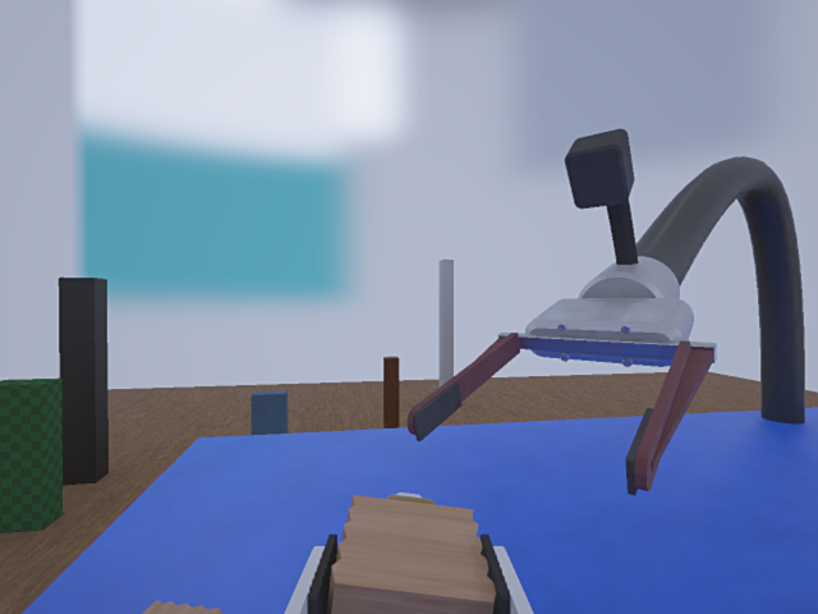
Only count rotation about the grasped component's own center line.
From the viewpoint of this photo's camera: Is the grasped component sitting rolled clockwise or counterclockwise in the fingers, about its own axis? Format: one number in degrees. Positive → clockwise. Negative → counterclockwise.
7
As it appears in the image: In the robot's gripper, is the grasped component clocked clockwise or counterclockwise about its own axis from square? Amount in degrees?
7° clockwise
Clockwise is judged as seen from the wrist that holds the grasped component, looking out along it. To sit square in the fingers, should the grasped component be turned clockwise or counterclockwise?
counterclockwise
